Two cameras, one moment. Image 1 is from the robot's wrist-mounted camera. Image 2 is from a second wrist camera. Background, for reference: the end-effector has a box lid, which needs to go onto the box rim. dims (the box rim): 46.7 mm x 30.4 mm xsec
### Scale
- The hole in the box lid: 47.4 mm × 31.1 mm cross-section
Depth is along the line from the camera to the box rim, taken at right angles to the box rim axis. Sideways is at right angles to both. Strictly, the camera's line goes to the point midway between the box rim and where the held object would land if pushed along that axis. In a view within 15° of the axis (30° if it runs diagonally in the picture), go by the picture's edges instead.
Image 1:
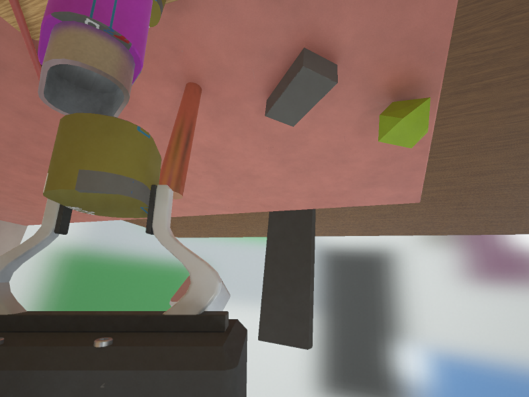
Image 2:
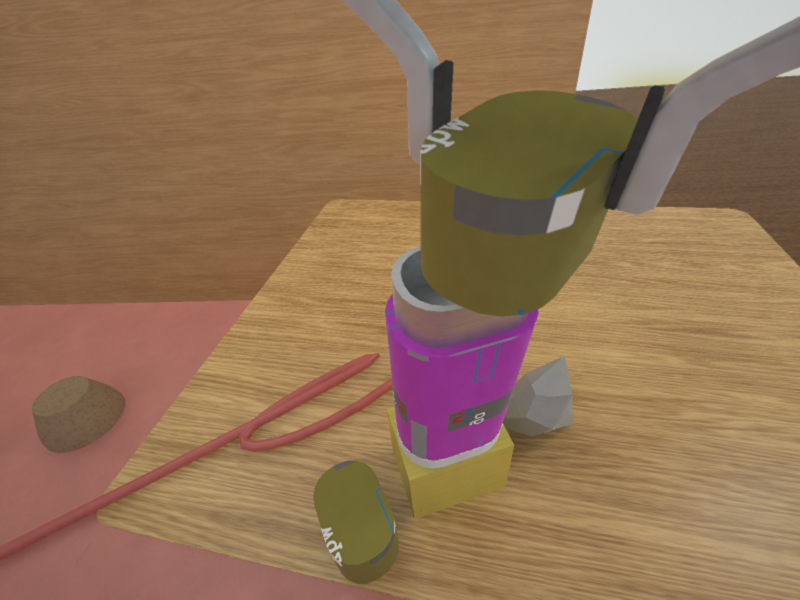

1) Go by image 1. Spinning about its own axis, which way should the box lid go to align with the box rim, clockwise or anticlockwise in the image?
It should go clockwise.

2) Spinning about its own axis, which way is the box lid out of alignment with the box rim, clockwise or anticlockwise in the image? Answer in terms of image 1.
It's out anticlockwise.

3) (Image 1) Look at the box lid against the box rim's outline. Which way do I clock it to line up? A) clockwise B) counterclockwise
A

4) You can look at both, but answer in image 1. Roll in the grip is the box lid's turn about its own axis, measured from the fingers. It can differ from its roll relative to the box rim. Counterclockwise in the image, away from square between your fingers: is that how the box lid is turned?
No

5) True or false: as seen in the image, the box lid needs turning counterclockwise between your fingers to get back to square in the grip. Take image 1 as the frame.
True

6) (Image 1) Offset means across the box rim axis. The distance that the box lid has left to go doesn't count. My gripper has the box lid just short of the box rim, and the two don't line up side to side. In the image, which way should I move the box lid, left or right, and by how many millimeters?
Left, 15.5 mm

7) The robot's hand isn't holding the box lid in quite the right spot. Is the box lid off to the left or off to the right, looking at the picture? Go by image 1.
It's off to the right.

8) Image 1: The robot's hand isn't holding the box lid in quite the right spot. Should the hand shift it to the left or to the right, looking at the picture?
It should shift it to the left.
